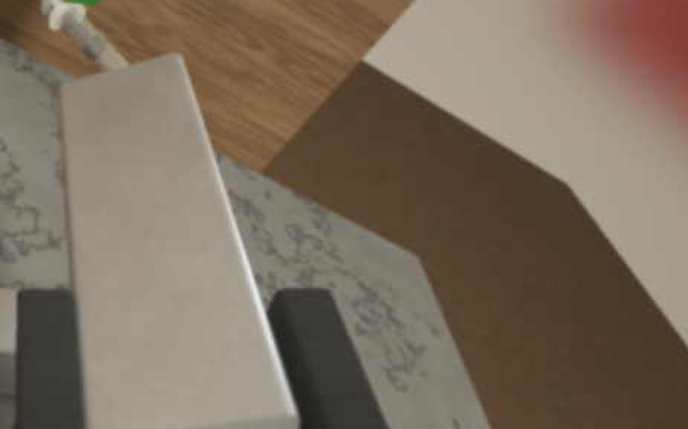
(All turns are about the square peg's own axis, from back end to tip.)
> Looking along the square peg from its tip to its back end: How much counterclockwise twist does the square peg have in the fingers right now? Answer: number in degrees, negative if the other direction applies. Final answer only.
-16
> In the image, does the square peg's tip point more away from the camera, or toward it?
Away
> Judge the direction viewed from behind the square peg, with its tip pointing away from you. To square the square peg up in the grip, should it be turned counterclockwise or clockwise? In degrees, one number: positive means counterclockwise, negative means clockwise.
-16
